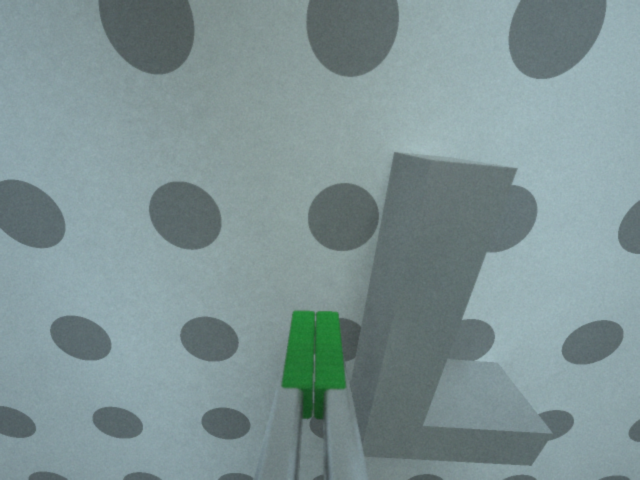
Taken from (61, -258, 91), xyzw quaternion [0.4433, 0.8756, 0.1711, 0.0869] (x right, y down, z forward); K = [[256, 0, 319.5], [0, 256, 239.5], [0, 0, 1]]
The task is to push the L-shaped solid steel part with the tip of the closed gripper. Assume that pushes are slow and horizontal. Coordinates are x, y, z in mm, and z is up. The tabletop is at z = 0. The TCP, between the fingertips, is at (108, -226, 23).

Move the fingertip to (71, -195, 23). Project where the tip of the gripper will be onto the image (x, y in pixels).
(464, 294)

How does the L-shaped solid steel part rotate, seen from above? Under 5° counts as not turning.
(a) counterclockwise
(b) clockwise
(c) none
b
